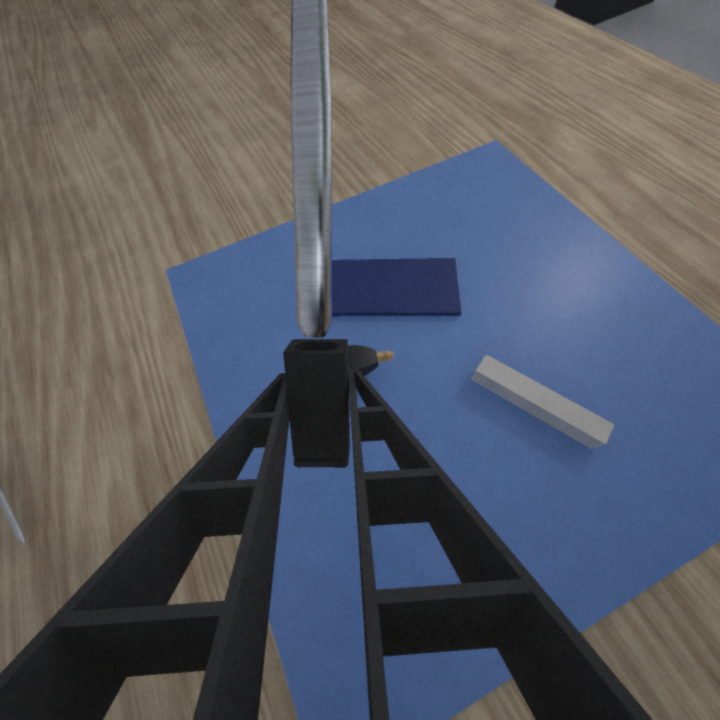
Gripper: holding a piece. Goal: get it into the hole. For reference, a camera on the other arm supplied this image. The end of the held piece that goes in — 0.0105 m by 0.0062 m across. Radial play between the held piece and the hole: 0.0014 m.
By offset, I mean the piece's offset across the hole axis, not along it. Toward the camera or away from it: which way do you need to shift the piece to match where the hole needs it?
Away
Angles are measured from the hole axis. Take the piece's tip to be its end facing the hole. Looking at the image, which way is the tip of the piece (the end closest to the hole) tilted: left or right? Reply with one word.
left
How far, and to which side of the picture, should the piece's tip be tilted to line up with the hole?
2.4° to the right
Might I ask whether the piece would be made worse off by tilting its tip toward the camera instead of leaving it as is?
Yes
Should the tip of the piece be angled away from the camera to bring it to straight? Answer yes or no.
yes
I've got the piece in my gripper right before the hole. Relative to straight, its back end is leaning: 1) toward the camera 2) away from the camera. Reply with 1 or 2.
2
